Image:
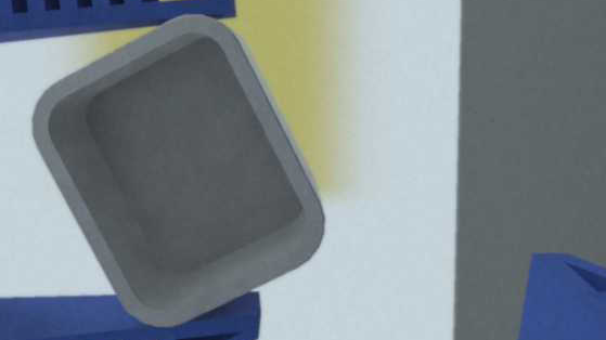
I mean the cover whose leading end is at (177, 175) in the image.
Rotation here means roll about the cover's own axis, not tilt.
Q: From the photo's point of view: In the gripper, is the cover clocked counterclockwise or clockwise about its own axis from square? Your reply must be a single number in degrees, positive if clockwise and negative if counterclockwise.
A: -22

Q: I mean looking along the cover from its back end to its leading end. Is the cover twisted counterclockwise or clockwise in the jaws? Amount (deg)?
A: Clockwise, 22°

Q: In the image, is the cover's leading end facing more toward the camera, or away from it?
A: Toward

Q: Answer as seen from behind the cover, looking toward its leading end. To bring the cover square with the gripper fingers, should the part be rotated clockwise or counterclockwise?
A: Counterclockwise
